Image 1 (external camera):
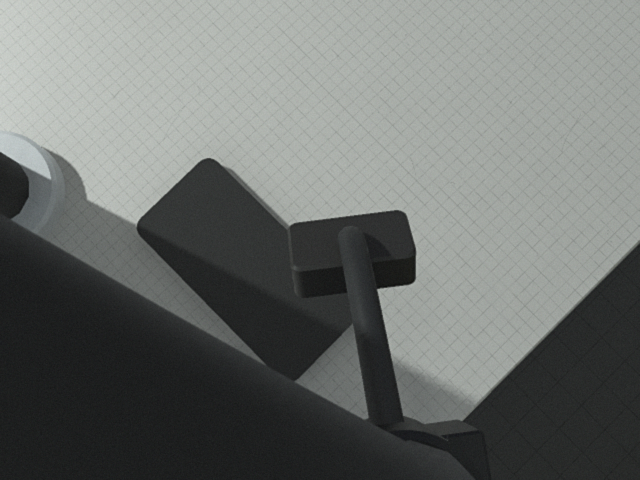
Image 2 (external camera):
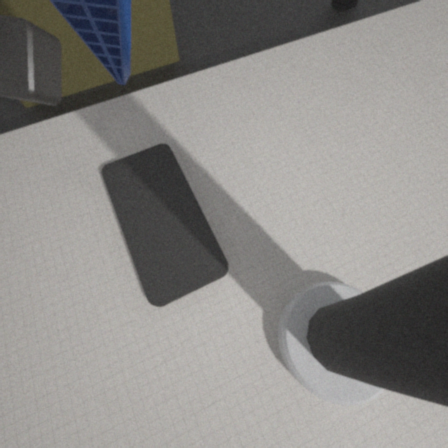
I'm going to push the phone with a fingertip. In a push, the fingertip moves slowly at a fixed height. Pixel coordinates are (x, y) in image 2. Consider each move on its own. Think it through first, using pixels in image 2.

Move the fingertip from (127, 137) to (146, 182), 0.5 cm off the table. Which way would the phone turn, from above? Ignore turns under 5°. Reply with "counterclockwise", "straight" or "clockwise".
Center of mass: (161, 216)
The line of the push goes through the center of mass.
That leaves almost no lever to turn it.
Answer: straight

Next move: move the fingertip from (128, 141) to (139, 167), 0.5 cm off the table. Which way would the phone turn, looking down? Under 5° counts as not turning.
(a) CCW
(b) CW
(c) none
Center of mass: (161, 216)
The line of the push goes through the center of mass.
That leaves almost no lever to turn it.
Answer: c
